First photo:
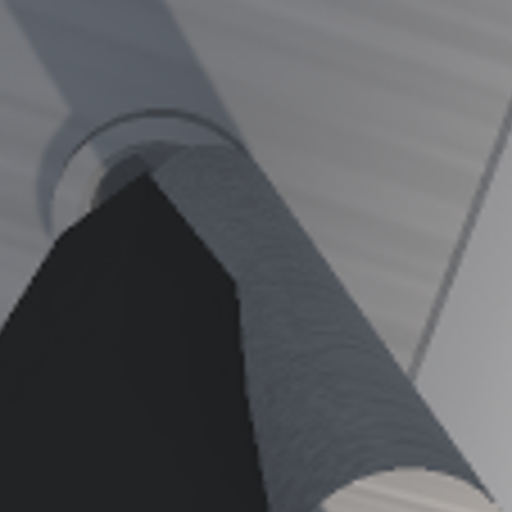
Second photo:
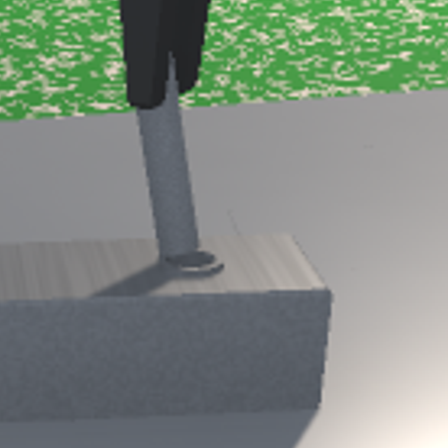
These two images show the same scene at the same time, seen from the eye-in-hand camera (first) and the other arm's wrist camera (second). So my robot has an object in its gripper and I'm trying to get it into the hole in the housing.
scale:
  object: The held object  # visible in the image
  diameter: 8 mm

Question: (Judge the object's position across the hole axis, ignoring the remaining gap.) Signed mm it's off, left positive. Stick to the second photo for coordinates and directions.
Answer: 2.3 mm

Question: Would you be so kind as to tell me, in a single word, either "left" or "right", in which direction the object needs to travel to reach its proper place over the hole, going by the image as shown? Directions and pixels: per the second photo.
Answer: right

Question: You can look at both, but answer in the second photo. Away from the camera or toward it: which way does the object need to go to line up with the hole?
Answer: toward

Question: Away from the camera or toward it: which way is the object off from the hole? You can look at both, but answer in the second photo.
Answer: away

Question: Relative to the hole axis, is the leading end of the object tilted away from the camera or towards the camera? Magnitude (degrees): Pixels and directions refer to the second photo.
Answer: 5 degrees towards

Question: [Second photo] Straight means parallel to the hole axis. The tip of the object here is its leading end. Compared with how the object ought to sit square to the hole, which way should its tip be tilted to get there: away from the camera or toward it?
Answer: Away from the camera

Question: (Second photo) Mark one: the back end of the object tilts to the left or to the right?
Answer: left

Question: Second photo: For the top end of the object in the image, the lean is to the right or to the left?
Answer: left
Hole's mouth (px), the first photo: (159, 220)
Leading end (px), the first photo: (208, 211)
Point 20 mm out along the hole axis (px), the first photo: (123, 365)
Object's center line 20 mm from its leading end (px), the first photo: (253, 301)
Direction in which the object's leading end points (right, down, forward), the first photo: [-0.19, -0.03, 0.98]
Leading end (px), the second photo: (179, 249)
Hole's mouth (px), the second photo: (190, 258)
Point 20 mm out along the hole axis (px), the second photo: (195, 152)
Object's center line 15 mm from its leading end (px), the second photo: (167, 171)
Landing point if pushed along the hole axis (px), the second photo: (179, 254)
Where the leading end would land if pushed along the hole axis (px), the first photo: (209, 205)
